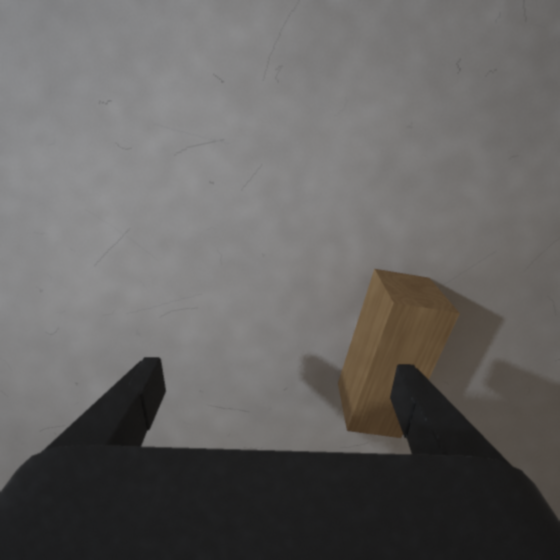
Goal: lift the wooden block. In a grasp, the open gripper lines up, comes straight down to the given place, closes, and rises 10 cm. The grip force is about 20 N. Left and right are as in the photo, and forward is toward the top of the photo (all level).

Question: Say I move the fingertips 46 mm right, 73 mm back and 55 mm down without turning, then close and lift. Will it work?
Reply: No

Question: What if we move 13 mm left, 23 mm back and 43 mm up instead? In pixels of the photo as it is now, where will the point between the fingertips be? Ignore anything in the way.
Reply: (234, 533)

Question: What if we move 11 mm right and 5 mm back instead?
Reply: (306, 388)

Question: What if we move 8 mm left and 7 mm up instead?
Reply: (257, 391)

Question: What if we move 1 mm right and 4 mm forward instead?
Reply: (280, 369)

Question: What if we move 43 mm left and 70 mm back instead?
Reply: (188, 490)

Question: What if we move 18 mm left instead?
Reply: (232, 377)

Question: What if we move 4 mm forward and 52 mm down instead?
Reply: (280, 302)

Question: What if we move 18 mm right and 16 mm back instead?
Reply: (322, 409)
